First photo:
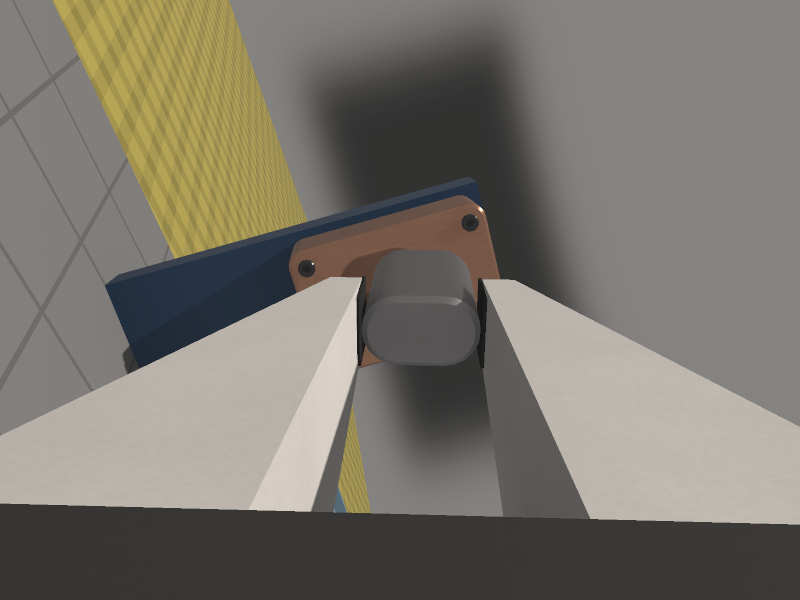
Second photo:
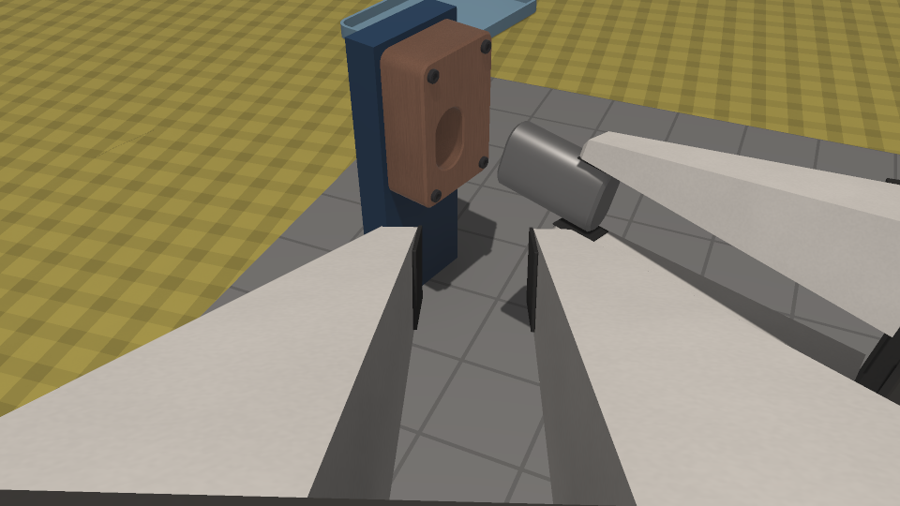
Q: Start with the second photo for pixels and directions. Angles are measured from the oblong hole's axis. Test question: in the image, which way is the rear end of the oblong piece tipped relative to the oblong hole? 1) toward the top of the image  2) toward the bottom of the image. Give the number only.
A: 2
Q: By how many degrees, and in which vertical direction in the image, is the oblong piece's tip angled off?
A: 6° up
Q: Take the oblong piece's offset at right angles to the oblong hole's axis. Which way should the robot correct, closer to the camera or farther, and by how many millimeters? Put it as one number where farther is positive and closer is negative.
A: +12.1 mm
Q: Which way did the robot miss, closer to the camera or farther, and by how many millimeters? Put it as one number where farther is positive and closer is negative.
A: -12.1 mm
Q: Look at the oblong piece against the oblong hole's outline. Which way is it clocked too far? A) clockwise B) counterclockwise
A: A
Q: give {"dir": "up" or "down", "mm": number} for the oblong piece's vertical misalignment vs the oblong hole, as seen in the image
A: {"dir": "up", "mm": 4.4}
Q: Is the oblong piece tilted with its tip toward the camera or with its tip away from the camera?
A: It's tilted 5° with its tip toward the camera.
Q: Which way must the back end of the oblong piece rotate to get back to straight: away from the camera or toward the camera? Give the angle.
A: Toward the camera, 5°
